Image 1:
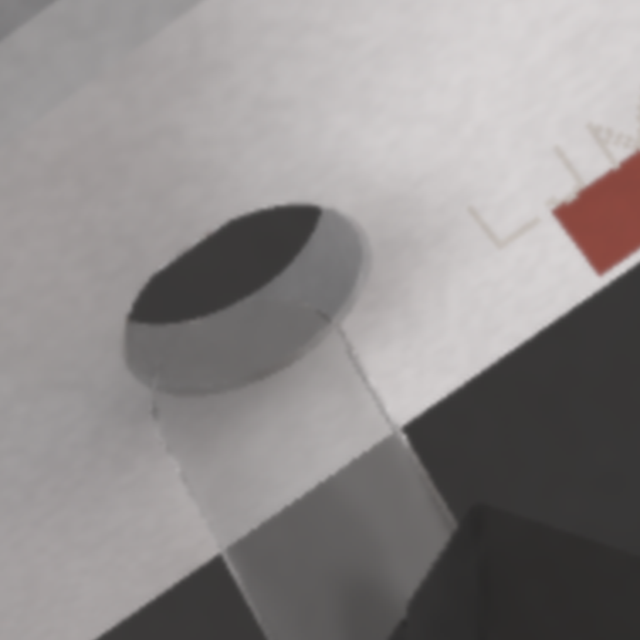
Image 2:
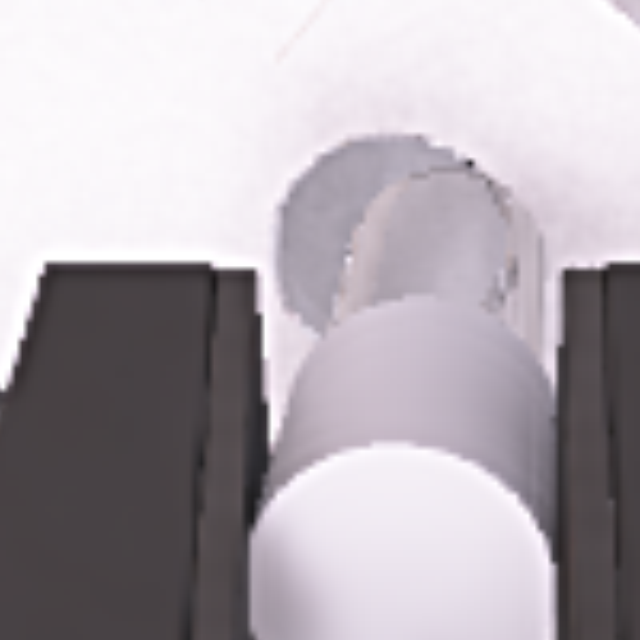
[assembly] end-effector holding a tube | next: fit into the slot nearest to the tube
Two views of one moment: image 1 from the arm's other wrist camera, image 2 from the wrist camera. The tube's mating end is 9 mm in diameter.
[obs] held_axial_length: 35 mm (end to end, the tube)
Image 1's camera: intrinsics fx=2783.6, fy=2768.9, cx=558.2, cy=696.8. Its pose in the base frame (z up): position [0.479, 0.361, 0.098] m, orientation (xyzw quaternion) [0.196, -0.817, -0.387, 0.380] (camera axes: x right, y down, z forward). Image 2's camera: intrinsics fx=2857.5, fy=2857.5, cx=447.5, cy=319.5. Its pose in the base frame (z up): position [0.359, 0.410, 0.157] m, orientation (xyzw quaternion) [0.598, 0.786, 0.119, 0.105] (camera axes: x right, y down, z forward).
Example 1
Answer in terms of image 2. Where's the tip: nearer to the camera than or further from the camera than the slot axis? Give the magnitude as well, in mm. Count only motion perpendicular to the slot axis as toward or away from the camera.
nearer, 0.5 mm
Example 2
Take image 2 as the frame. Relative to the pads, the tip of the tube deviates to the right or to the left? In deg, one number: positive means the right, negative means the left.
3
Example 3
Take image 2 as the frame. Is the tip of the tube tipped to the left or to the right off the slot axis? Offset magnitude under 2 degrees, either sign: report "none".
none
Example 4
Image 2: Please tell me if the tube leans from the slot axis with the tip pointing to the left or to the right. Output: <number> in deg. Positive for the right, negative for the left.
1
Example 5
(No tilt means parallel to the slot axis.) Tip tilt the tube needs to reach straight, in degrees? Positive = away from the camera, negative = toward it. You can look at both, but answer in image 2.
+2°
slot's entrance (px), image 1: x=248, y=302
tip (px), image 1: x=241, y=365
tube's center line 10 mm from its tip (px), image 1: x=338, y=539
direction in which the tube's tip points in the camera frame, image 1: [-0.45, -0.77, 0.45]
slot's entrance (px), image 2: x=391, y=252
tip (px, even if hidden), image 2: x=448, y=256
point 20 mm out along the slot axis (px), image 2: x=370, y=398
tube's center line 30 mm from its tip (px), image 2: x=407, y=527
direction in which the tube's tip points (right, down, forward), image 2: [0.05, -0.35, 0.94]
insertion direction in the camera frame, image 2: [0.02, -0.31, 0.95]
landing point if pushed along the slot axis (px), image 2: x=449, y=249
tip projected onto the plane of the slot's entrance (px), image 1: x=229, y=346
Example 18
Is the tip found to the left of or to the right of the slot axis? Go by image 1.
left
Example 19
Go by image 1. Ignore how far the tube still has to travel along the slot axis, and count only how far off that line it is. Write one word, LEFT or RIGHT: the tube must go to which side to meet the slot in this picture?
RIGHT
